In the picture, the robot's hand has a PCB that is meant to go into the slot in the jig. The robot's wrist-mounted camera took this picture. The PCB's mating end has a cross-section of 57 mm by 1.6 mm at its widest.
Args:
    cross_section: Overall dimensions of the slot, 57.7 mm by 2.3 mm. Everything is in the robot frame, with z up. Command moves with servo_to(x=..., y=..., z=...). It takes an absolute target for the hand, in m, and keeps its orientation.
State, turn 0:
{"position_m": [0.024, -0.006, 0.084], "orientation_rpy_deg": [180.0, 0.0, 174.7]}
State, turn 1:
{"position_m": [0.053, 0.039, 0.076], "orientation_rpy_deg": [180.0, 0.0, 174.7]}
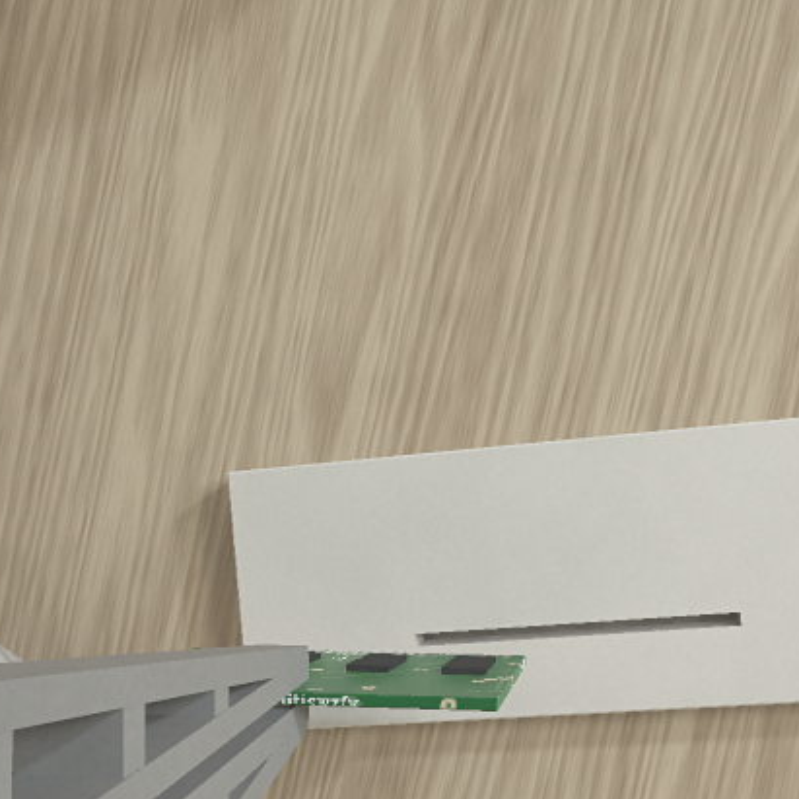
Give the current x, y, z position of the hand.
[0.053, 0.039, 0.076]
